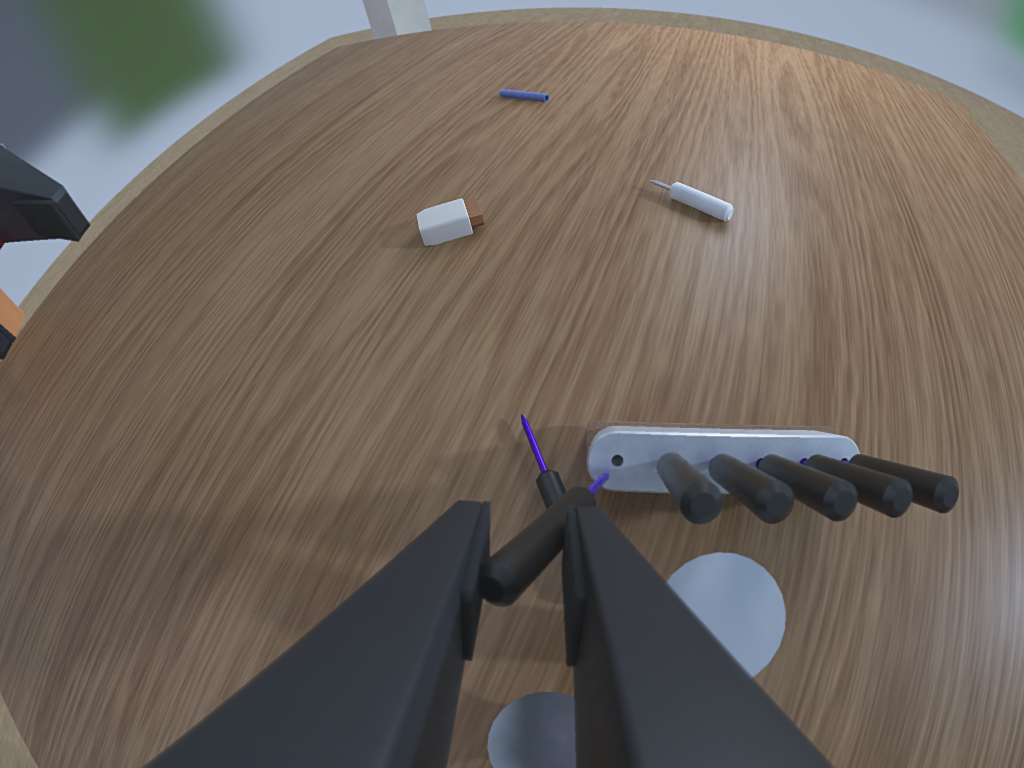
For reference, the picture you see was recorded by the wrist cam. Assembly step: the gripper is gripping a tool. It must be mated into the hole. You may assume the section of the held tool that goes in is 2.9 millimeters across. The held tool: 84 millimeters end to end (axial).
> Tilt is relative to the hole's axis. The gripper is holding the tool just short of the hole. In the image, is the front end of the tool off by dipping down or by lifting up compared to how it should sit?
up

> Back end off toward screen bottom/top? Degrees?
Toward screen bottom, 6.0°

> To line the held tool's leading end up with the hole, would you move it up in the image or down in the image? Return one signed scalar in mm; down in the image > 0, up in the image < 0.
-4.2

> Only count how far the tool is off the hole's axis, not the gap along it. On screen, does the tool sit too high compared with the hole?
No

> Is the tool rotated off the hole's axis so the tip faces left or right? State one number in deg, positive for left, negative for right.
-14.3
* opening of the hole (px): (617, 460)
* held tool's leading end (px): (608, 473)
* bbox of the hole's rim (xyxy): [611, 454, 623, 466]
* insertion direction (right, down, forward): [0.20, 0.02, 0.98]
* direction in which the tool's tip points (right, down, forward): [0.43, -0.09, 0.90]
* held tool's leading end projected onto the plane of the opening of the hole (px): (608, 472)
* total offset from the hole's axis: 5.3 mm
